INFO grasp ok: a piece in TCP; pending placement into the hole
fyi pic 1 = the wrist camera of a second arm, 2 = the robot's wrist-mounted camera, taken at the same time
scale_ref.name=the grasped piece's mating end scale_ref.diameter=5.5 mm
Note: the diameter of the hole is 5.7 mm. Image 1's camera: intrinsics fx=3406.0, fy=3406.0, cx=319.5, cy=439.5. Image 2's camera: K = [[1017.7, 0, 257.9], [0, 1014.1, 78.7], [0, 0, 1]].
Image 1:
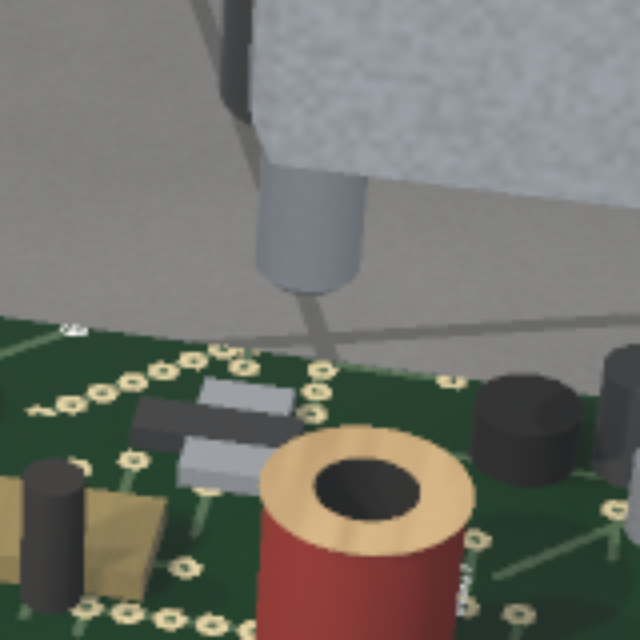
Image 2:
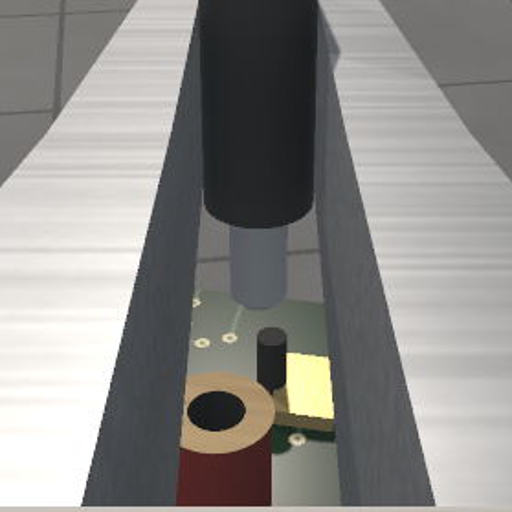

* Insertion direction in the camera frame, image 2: [0.00, 0.92, 0.40]
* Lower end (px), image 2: (258, 298)
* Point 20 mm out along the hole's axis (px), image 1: (395, 165)
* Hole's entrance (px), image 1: (366, 489)
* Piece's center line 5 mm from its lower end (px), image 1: (312, 194)
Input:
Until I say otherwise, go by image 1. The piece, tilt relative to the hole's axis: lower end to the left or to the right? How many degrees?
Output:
0 deg
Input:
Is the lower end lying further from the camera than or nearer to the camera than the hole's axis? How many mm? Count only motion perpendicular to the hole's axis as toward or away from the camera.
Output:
Further, 4 mm
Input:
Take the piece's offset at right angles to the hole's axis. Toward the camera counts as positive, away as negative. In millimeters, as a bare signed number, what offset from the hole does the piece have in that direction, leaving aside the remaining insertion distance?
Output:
-4
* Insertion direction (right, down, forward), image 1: [-0.06, 0.81, 0.58]
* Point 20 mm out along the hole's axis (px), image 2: (212, 236)
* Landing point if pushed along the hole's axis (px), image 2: (258, 385)
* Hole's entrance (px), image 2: (216, 410)
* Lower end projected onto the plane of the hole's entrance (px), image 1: (294, 442)
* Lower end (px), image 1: (306, 276)
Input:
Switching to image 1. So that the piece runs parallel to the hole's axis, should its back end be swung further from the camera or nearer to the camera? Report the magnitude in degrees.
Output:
0 deg
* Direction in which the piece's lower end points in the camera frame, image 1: [-0.06, 0.81, 0.58]
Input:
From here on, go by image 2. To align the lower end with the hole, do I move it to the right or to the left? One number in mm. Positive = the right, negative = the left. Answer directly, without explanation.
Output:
-4
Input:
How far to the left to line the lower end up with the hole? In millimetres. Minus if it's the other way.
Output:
4
